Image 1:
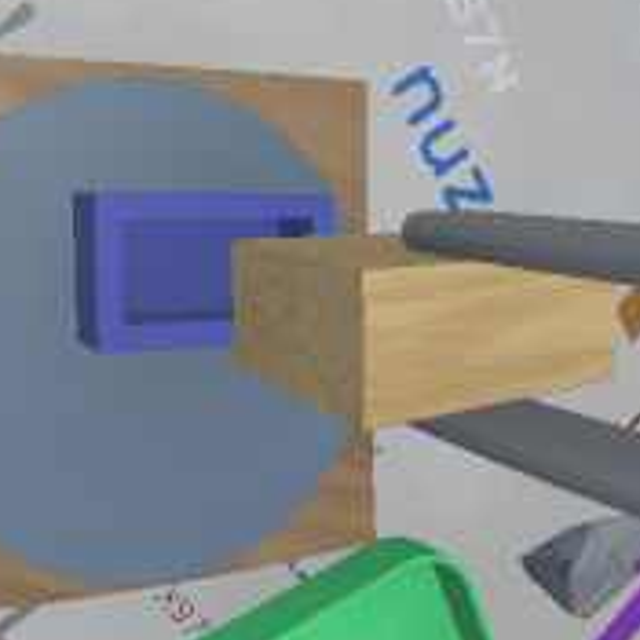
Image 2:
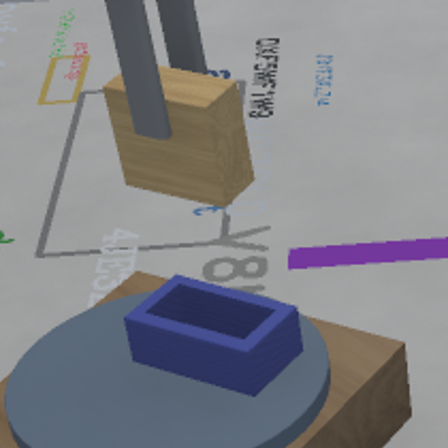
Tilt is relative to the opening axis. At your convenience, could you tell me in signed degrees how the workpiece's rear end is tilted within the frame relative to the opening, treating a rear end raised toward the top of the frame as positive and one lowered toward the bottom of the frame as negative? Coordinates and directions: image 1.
-3°

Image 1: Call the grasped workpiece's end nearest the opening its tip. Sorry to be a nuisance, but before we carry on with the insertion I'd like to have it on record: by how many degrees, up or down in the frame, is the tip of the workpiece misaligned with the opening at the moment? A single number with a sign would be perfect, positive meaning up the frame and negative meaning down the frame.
+3°
